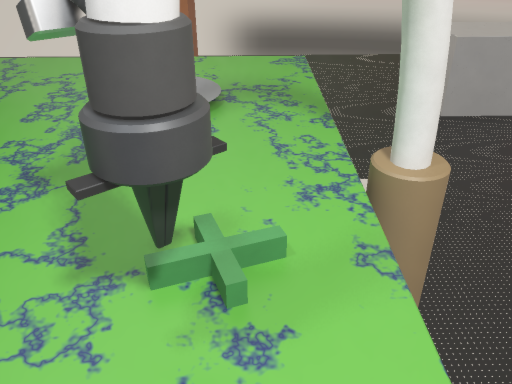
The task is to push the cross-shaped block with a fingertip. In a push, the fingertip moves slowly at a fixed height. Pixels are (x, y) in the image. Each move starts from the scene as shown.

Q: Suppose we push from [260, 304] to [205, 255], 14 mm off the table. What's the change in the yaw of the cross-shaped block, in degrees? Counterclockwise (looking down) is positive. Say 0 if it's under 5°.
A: -15

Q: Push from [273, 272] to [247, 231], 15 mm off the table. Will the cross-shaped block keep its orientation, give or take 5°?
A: No

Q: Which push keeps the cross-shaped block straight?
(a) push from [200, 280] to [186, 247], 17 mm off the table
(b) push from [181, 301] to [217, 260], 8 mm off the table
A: (b)

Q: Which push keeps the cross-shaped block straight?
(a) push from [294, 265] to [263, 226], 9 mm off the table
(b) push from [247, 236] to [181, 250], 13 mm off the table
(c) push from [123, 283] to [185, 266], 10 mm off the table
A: (c)

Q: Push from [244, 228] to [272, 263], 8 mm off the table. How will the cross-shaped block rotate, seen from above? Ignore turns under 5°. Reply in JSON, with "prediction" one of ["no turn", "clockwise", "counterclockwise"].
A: {"prediction": "clockwise"}

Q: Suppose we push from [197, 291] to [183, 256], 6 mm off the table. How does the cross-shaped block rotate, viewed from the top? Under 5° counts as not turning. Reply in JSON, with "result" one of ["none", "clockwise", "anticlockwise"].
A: {"result": "clockwise"}
